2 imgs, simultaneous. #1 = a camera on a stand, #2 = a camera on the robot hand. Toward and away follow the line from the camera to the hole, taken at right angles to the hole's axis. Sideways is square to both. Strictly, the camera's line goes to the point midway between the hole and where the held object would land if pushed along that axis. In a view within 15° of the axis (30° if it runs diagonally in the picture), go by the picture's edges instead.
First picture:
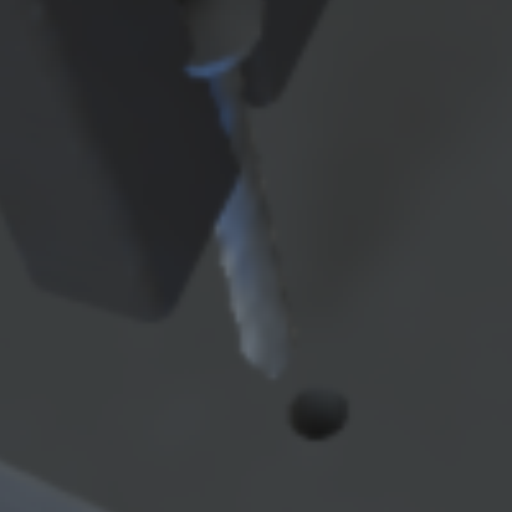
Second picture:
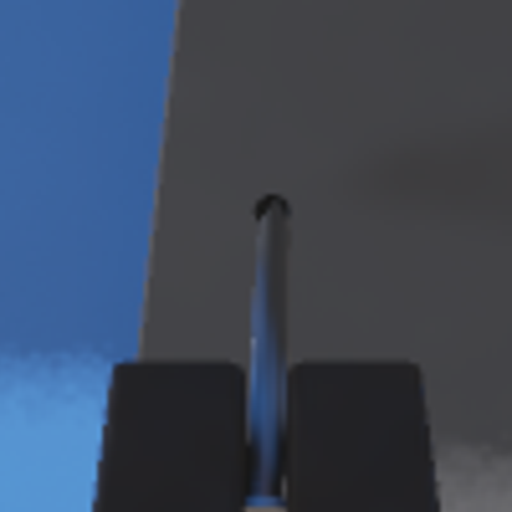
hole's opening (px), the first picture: [318, 412]
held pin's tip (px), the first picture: [276, 376]
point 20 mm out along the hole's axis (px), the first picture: [252, 230]
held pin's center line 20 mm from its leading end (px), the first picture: [240, 211]
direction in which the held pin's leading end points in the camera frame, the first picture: [-0.04, 0.46, 0.89]
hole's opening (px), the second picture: [272, 211]
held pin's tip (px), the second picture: [275, 202]
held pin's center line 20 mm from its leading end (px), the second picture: [270, 345]
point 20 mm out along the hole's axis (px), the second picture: [273, 329]
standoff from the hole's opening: 2.5 mm
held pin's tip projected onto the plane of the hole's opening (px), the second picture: [275, 189]
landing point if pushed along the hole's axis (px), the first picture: [284, 398]
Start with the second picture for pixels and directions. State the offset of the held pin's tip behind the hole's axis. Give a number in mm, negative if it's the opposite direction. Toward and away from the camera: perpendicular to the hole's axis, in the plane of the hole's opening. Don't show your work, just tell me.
-2.1
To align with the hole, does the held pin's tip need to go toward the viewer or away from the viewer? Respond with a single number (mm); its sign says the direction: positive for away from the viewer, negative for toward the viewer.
2.1
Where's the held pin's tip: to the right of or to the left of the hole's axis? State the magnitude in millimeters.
0.2 mm right
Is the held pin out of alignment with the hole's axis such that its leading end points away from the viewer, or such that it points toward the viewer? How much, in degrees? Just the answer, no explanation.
6 degrees toward
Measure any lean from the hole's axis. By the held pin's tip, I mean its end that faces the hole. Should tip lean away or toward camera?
away
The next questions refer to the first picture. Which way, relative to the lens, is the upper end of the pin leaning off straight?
Toward the lens
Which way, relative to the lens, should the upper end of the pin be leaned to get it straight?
Away from the lens
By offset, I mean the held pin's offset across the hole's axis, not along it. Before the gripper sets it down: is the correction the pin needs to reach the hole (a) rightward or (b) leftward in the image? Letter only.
a
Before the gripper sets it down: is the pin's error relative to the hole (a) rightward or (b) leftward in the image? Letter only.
b
